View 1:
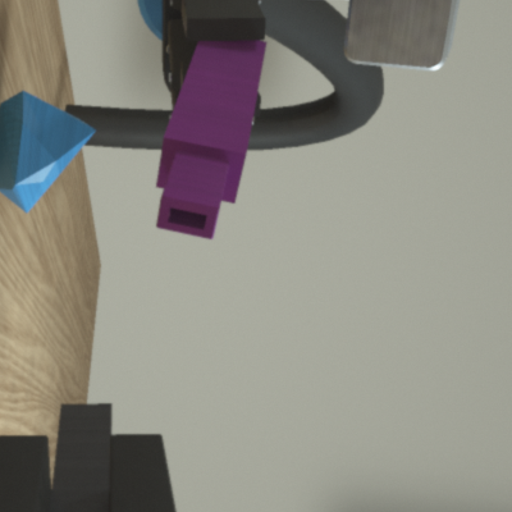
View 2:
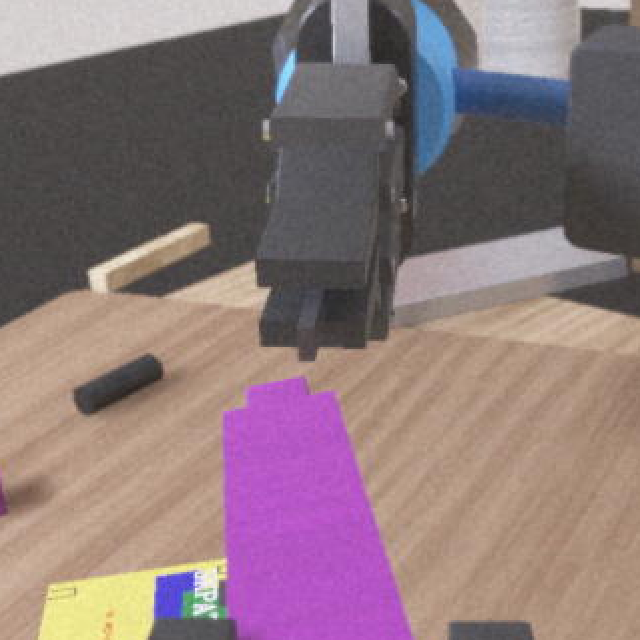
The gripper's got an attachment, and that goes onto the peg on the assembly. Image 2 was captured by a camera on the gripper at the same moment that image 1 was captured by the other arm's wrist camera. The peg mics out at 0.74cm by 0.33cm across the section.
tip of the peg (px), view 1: (86,412)
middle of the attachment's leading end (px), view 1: (187,218)
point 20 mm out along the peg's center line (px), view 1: (91,339)
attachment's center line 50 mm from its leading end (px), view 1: (215,112)
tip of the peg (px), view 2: (305,344)
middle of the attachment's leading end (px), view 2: (283,423)
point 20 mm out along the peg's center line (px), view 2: (291,398)
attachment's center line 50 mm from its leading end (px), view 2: (310,580)
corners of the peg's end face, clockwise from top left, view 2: (296,327), (313,327), (315,362), (298,361)
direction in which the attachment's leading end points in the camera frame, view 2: [-0.15, -0.22, 0.96]
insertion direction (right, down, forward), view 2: [0.05, -0.44, 0.90]
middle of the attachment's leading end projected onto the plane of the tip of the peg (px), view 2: (329,252)
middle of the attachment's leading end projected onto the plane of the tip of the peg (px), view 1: (221,382)
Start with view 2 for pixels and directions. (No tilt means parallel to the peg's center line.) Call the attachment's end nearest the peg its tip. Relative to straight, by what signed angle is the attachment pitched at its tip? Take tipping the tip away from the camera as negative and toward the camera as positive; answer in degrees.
-16°
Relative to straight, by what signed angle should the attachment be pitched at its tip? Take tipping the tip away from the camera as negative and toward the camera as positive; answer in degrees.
+16°
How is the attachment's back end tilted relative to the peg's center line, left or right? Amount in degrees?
right, 8°
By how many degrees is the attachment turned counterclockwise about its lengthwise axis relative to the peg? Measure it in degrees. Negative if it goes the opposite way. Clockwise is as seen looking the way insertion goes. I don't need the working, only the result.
8
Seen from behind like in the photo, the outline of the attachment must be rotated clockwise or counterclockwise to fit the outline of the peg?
clockwise
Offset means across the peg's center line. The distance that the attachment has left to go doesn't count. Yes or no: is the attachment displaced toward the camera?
Yes
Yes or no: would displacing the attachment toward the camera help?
No
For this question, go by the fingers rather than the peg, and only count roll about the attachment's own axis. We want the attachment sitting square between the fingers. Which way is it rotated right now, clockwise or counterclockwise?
Right now it's rotated counterclockwise, by 9°.
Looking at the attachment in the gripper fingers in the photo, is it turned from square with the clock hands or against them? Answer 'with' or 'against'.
against
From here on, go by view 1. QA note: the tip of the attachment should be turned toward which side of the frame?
Right
